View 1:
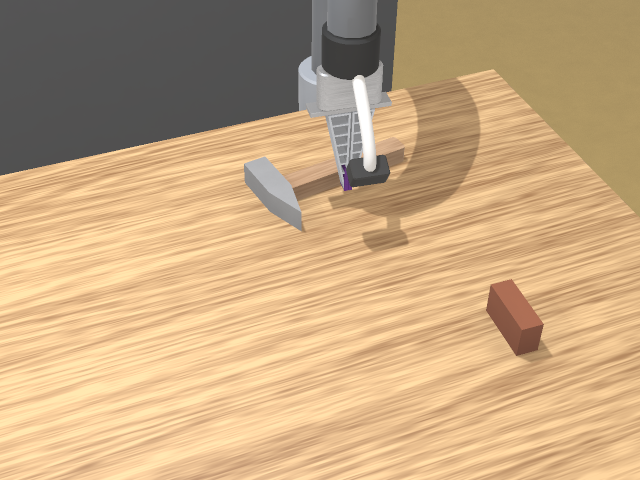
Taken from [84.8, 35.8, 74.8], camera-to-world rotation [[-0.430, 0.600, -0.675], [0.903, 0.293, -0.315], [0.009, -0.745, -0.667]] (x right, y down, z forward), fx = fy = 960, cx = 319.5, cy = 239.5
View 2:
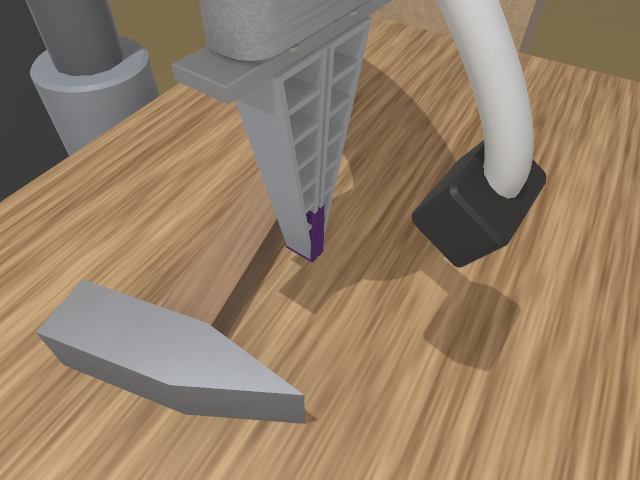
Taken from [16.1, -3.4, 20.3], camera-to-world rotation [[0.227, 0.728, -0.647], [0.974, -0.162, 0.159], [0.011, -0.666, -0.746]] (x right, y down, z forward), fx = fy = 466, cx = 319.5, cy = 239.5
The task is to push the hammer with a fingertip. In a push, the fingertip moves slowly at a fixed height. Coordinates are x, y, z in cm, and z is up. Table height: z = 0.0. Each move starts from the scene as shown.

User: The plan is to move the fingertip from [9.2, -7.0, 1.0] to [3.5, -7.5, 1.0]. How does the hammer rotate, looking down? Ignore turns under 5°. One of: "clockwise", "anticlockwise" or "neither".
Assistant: neither

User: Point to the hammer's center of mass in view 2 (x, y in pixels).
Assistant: [170, 339]

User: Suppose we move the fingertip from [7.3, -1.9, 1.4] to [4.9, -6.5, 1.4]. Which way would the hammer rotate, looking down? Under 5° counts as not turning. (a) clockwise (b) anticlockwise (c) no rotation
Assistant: a

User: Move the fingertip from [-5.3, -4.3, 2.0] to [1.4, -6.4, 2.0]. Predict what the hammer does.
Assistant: It slides, and turns clockwise by about 15° (seen from above).

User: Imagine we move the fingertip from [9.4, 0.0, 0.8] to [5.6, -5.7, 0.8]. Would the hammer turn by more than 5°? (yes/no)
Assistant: yes

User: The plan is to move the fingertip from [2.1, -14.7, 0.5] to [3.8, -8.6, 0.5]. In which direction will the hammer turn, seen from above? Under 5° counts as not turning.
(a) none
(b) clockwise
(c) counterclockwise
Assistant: a
